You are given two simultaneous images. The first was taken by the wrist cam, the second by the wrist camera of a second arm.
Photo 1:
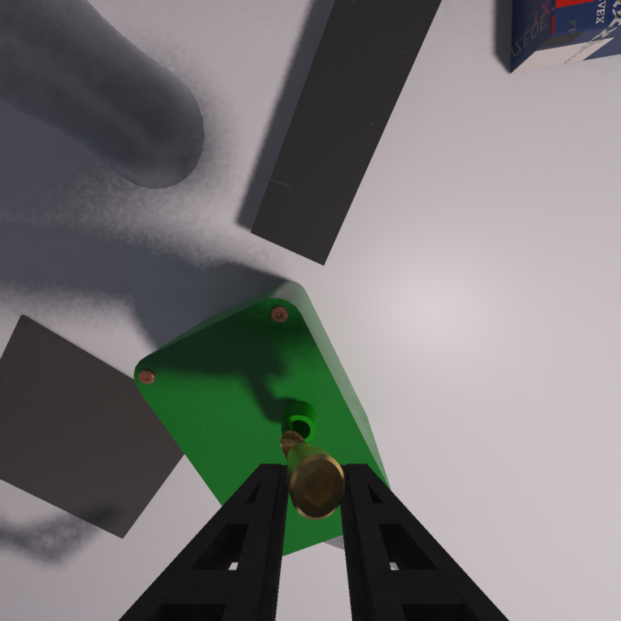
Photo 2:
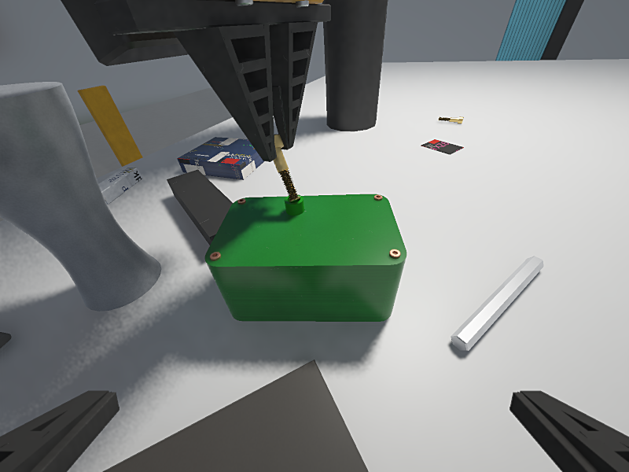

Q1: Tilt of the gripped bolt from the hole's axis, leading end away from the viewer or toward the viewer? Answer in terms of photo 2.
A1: toward

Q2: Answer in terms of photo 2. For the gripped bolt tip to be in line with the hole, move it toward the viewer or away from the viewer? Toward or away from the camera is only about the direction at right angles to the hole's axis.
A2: away

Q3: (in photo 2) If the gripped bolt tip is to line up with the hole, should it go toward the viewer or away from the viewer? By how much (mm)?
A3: away, 3.1 mm

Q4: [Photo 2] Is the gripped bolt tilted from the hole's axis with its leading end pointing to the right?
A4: yes

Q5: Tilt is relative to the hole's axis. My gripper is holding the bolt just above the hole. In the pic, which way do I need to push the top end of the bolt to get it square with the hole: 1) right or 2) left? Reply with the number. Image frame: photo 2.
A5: 1

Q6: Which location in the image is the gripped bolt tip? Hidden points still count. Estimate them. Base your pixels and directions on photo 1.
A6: x=290, y=441

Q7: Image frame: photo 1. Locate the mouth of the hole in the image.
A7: x=298, y=430

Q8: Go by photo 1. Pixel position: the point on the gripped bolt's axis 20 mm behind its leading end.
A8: x=304, y=464

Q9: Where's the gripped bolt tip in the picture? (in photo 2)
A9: x=295, y=199

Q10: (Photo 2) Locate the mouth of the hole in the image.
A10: x=293, y=199

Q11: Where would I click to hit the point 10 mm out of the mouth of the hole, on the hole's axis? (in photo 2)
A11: x=291, y=181

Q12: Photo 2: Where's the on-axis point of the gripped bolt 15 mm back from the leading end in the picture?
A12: x=283, y=171

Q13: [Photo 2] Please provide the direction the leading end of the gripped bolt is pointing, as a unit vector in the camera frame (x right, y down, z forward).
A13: [0.36, 0.91, 0.21]

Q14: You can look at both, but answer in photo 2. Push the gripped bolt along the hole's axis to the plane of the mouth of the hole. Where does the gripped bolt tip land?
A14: x=295, y=202

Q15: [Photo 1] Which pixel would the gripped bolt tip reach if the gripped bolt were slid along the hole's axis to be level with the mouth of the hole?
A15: x=291, y=437
